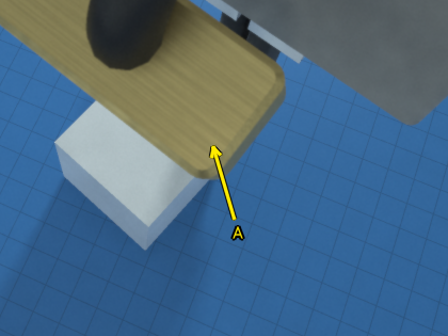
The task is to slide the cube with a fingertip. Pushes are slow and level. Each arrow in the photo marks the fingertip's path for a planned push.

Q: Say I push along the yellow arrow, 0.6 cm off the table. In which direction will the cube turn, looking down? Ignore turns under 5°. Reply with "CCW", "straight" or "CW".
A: CCW

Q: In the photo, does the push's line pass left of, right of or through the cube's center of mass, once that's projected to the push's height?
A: Right of it

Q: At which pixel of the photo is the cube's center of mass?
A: (142, 156)

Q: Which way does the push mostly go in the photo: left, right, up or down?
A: up

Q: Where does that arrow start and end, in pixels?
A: From (234, 218) to (213, 147)
